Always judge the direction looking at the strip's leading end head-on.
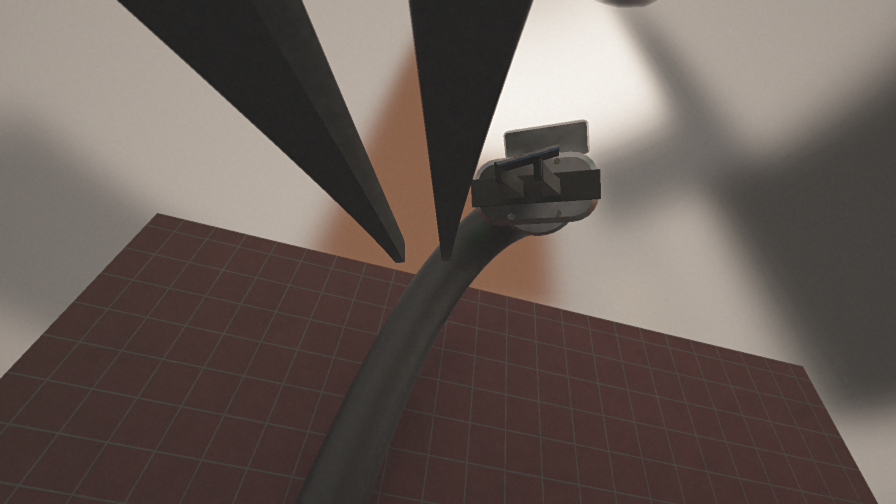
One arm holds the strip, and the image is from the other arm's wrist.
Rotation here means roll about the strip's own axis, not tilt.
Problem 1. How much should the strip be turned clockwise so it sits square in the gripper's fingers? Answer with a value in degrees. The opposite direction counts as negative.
+11
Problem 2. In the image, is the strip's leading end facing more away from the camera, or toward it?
toward
